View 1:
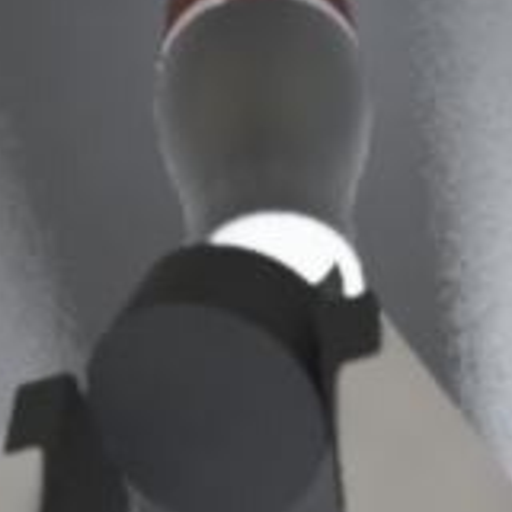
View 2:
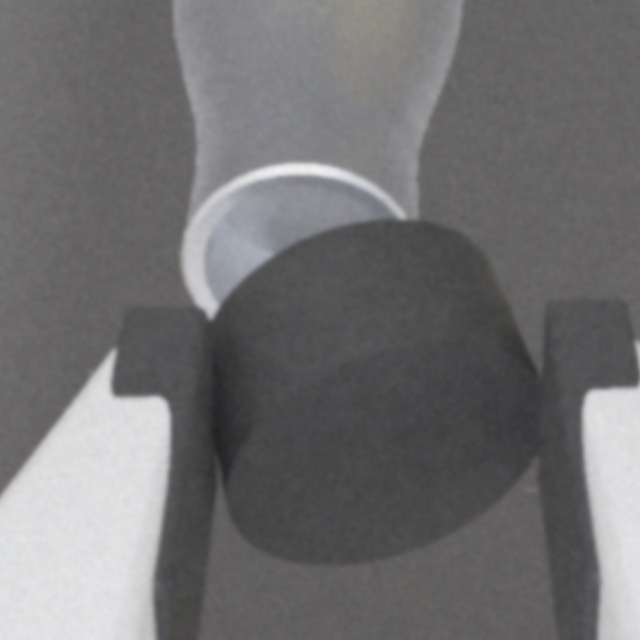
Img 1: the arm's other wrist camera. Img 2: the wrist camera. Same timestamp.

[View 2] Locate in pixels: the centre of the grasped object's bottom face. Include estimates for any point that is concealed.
(352, 328)
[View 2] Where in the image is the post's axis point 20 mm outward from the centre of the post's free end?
(288, 450)
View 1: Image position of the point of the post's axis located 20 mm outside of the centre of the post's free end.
(281, 416)
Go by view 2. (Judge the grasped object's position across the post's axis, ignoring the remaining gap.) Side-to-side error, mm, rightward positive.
4.6 mm
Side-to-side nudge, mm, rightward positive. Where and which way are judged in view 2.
-4.6 mm
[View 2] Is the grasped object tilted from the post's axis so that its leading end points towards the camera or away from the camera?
towards
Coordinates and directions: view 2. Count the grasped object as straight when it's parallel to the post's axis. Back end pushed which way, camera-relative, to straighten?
Toward the camera.
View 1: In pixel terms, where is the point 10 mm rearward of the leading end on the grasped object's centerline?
(208, 402)
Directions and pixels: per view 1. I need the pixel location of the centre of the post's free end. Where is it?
(274, 291)
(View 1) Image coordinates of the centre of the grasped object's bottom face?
(236, 344)
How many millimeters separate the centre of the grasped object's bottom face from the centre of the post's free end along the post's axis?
7.5 mm
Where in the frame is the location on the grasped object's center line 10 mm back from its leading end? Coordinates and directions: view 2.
(384, 433)
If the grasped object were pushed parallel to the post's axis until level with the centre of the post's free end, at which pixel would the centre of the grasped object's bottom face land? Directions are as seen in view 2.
(353, 266)
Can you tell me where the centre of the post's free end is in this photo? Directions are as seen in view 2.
(300, 266)
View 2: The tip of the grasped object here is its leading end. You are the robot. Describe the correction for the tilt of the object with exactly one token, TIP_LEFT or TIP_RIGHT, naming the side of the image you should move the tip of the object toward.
TIP_RIGHT
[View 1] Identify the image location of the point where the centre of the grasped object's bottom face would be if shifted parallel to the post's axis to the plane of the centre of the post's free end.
(236, 301)
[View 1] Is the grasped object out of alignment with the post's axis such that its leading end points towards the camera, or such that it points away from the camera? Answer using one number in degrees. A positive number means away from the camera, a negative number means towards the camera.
4.0
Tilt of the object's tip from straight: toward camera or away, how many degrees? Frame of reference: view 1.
Away, 4.0°
